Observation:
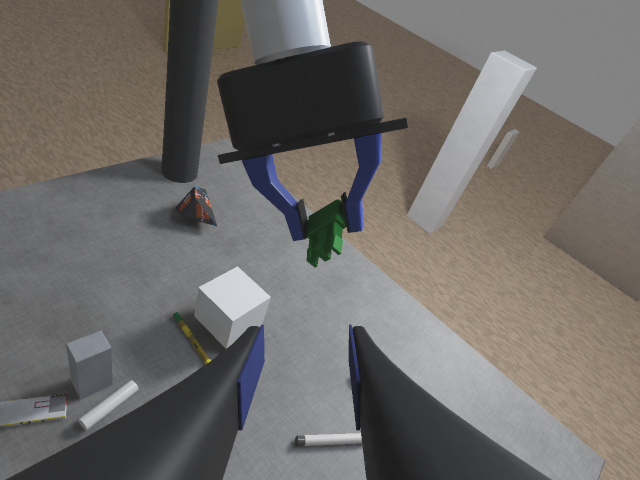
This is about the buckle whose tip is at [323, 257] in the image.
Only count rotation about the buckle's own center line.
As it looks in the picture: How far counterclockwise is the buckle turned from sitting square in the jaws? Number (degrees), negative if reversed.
25

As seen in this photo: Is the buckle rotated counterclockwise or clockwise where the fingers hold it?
counterclockwise

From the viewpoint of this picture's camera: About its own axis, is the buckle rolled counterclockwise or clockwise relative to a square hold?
counterclockwise

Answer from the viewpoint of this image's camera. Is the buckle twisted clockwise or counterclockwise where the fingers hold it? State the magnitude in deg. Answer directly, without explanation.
25° counterclockwise
